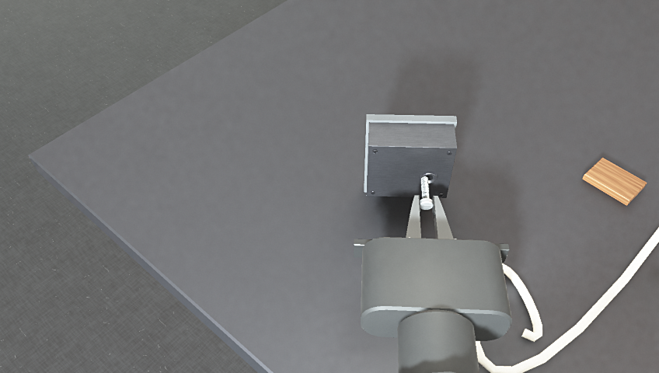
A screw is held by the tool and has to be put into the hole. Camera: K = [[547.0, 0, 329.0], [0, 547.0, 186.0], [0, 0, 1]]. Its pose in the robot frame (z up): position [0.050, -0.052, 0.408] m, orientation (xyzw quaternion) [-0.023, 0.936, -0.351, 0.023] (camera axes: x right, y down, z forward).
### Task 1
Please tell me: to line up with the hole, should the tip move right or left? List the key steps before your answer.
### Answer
Tip at [424, 178], hole at [428, 179]
Gap along the axis ≈ 0.3 mm
Pushed straight in, it lands at [424, 178]
Its miss has a component of 4.3 px left
Scale that way ≈ 1.19 px/mm
Offset = 4.3 / 1.19 = 3.6 mm
Answer: right
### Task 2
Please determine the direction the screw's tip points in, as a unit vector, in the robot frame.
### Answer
[0.00, -1.00, 0.07]
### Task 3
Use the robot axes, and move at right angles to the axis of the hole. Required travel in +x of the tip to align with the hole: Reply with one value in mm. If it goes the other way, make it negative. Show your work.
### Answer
Move right ≈ 3.6 mm, along [-0.99, 0.00, 0.16]
Move away from the camera ≈ 1.2 mm, along [-0.16, 0.00, -0.99]
x: 3.6 × -0.99 + 1.2 × -0.16 = -3.8 mm
Answer: -3.8
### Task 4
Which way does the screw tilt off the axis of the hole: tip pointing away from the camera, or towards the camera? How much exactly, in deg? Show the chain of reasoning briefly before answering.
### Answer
If it were straight, the screw would be seen about 48° from end-on
It's seen about 52° from end-on
Its back end leans 52 - 48 = 4° away from the camera, so its tip points towards the camera
Answer: towards, 4 deg
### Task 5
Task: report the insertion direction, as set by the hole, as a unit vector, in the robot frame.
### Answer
[0.00, -1.00, 0.00]
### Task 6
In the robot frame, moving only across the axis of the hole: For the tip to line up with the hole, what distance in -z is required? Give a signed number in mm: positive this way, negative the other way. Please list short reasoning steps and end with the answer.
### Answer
Move right ≈ 3.6 mm, along [-0.99, 0.00, 0.16]
Move away from the camera ≈ 1.2 mm, along [-0.16, 0.00, -0.99]
z: 3.6 × 0.16 + 1.2 × -0.99 = -0.6 mm
Answer: 0.6
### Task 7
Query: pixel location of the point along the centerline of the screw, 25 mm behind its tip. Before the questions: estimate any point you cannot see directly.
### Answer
[426, 202]
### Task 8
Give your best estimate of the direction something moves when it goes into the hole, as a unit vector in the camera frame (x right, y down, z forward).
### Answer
[0.06, -0.75, 0.66]
